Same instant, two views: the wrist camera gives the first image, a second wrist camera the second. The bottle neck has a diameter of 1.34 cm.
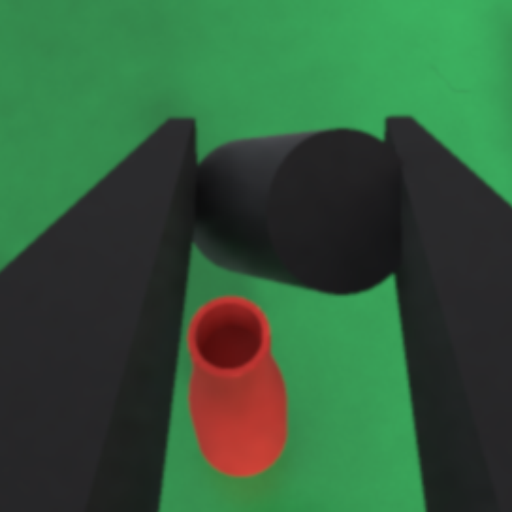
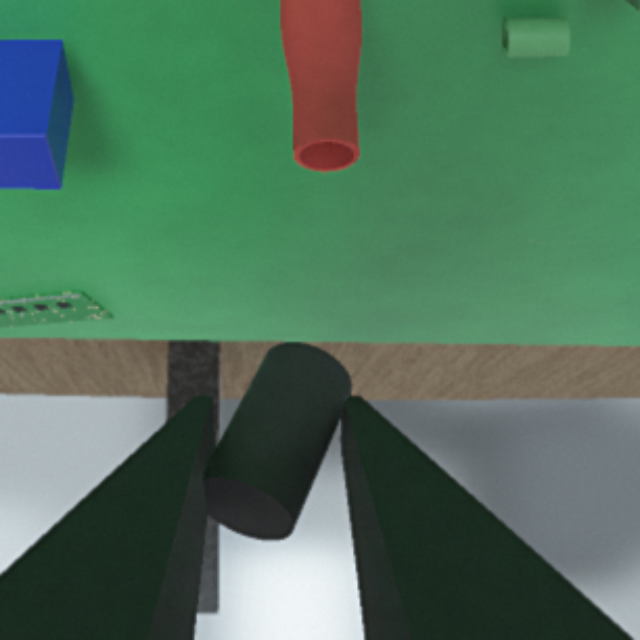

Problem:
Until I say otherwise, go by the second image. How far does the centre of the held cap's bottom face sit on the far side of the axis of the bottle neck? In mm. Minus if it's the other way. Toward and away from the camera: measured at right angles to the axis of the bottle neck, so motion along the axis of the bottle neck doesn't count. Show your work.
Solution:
The second image: leading end at x=307, y=375, bottle neck at x=326, y=156
The first image: leading end at x=247, y=205, bottle neck at x=229, y=335
Let g be the gap along the axis, d the offset away from the second image's camera, and s the offset to the right in the second image
s ≈ -4.6 mm
In the second image it looks 39.6 mm out along the axis: 0.86 g + 0.51 d + 0.01 s = 39.6
In the first image it looks 15.7 mm out along the axis: 0.33 g + 0.94 d + 0.1 s = 15.7
Solving: g = 45.3 mm, d = 1.3 mm
Final answer: 1.3
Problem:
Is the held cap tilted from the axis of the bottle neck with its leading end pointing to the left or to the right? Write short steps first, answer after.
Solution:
Leading end at x=307, y=375
30 mm back along its center line: x=245, y=506
If it were straight, that would be at x=310, y=539
The difference has a component of 60.0 px to the left
At about 5.94 px/mm, that's 60.0 / 5.94 = 10.1 mm
Its back end leans asin(10.1 / 30) = 20° that way, so its leading end points to the right
Final answer: Right
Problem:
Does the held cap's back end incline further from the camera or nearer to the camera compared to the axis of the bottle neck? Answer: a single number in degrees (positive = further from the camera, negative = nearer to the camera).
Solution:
-28
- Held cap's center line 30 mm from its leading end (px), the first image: x=340, y=210
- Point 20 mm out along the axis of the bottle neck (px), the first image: x=222, y=289
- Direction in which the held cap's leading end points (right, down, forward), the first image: [-0.37, 0.12, 0.92]
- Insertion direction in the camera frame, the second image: [-0.01, -0.96, 0.29]
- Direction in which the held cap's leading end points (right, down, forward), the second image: [0.35, -0.68, 0.65]
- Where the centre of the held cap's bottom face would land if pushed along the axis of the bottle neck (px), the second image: x=303, y=159
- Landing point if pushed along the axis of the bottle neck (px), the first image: x=257, y=325
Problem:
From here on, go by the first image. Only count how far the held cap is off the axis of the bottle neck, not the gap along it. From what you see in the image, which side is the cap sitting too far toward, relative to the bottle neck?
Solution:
The right
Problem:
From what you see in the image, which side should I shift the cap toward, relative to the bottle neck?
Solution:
The left
